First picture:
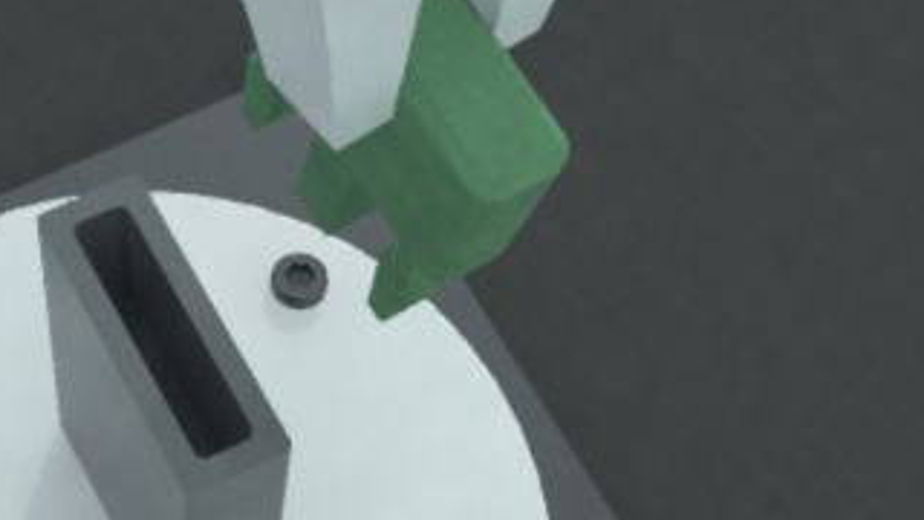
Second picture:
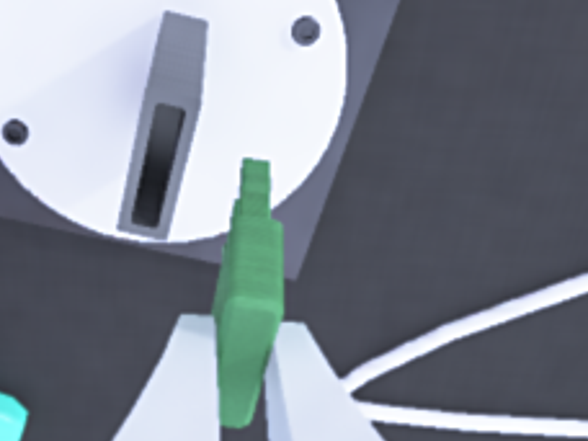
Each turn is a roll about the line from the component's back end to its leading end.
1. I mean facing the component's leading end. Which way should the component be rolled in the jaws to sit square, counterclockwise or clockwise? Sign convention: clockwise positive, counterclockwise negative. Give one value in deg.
3
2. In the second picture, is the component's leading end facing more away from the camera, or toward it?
Away
